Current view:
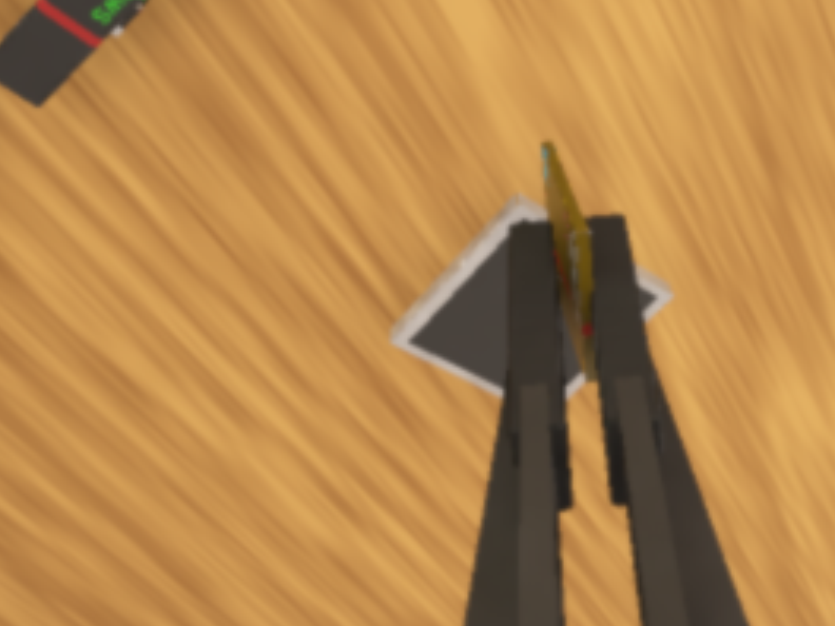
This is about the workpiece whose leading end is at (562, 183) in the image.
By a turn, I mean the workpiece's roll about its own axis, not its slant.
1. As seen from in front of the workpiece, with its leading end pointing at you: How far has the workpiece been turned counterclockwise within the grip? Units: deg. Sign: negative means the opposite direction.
+10.6
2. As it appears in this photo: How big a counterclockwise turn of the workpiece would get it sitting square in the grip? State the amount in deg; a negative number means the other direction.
-10.6
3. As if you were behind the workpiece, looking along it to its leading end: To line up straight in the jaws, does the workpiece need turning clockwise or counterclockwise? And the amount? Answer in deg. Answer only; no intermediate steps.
10.6° counterclockwise
